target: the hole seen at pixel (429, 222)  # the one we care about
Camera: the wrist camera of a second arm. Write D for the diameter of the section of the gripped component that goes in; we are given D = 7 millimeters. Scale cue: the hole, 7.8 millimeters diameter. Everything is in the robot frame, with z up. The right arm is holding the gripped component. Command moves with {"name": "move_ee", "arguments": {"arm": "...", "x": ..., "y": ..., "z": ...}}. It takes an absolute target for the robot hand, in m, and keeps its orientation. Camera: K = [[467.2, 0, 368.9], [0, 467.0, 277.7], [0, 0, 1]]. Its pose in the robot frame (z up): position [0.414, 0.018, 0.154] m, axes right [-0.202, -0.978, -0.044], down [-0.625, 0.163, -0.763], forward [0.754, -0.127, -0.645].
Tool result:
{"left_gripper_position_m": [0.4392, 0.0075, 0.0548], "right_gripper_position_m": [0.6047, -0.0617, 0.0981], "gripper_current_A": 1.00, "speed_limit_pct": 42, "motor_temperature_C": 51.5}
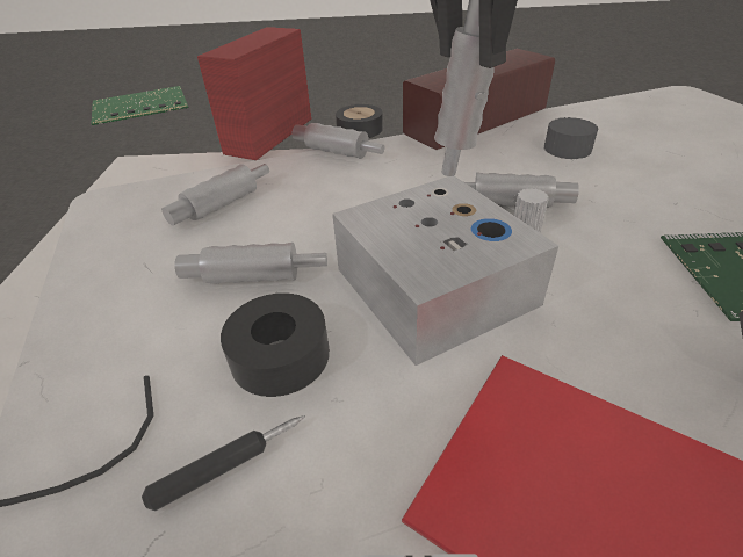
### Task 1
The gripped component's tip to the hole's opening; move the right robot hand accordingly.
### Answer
{"name": "move_ee", "arguments": {"arm": "right", "x": 0.5837, "y": -0.0463, "z": 0.0864}}
